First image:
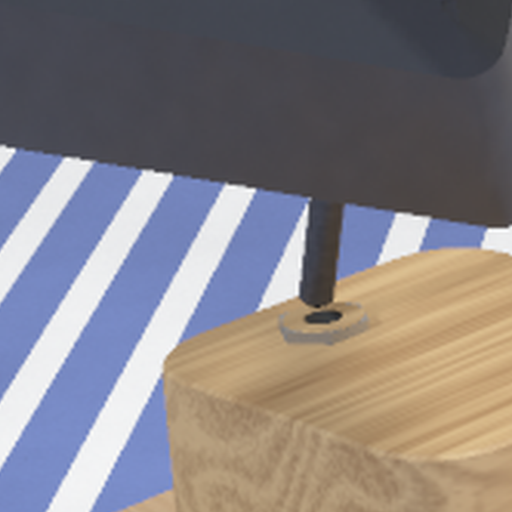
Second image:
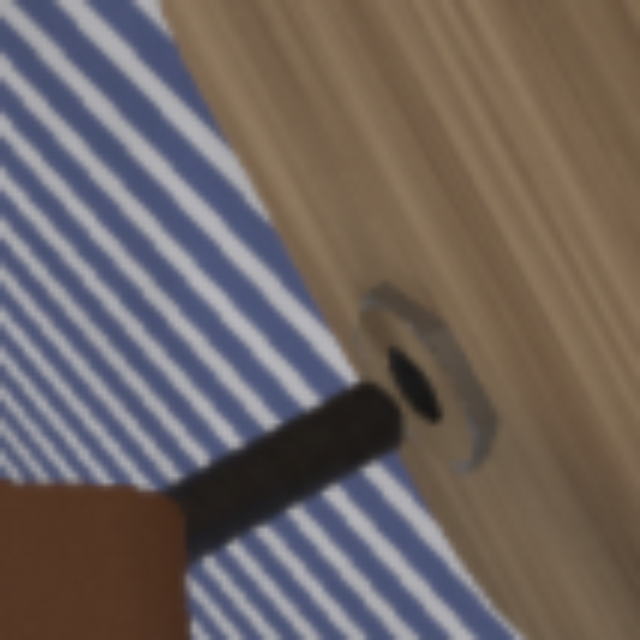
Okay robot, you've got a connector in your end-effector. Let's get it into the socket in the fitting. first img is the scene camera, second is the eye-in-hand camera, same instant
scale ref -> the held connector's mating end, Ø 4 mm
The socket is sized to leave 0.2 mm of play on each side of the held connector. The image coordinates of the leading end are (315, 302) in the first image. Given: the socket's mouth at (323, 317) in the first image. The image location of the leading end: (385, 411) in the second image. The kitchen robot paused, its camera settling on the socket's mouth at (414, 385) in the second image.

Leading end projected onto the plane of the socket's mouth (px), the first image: (316, 317)
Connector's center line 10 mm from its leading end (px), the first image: (325, 220)
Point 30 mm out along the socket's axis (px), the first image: (300, 60)
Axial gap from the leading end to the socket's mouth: 1.8 mm
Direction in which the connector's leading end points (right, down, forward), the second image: [0.81, -0.41, 0.41]
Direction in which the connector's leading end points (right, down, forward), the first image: [-0.13, 0.96, 0.26]
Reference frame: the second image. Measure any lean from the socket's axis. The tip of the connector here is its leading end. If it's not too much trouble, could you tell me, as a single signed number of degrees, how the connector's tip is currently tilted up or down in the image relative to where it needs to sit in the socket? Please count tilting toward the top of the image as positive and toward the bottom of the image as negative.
-3°
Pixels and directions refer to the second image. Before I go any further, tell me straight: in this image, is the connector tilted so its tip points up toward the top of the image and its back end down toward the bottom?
No
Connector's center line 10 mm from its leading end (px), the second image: (231, 496)
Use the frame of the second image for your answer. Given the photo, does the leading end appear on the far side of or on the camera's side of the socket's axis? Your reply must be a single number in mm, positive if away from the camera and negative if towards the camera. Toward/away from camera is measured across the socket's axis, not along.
0.6
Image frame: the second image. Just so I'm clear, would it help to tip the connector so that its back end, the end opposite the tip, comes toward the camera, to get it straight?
No
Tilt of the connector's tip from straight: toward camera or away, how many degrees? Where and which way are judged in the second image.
Away, 12°
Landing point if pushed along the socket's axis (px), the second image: (413, 393)
